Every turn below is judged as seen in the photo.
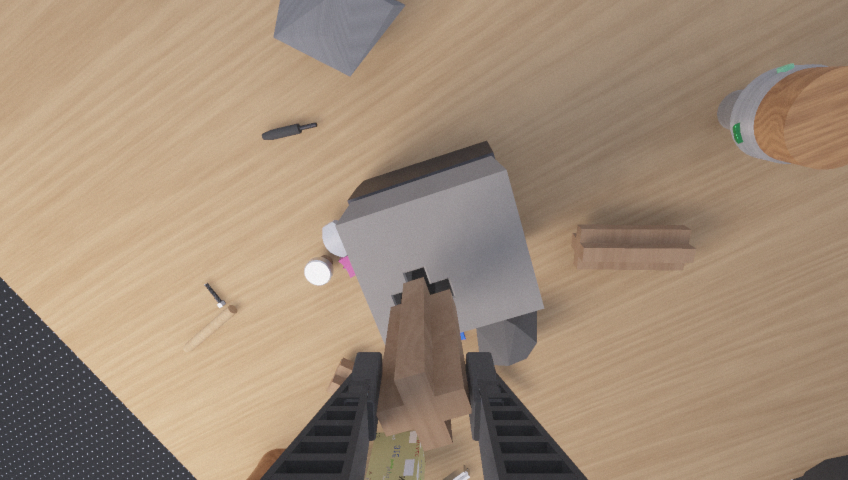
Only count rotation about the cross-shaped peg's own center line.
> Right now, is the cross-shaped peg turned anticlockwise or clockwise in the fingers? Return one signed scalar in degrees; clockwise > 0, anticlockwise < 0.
-18
